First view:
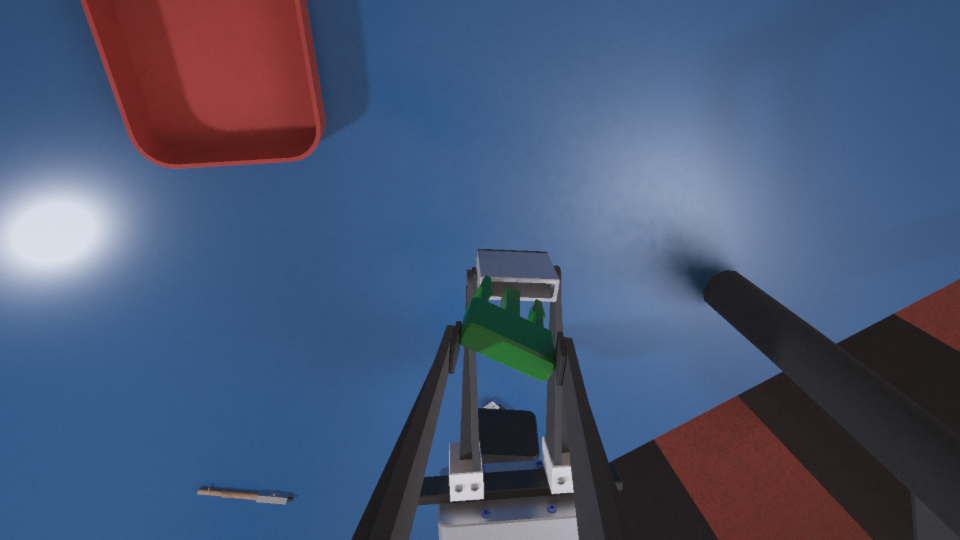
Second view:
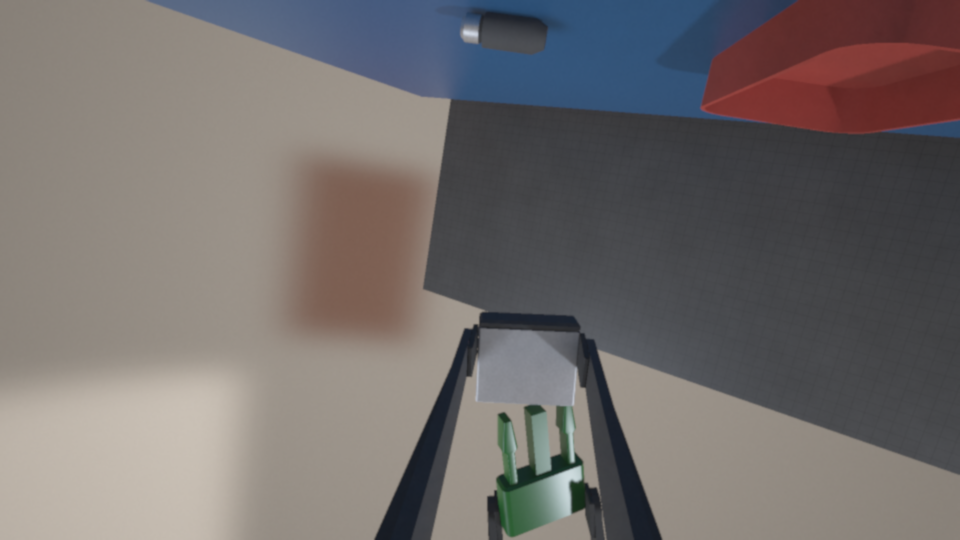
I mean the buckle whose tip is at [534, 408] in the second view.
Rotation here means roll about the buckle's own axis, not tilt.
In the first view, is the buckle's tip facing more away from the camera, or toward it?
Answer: away
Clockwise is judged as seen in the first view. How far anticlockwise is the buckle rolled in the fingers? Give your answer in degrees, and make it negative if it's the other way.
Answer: -21
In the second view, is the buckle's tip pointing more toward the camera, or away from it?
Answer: toward
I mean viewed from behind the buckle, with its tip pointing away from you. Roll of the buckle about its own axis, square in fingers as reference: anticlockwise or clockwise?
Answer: clockwise
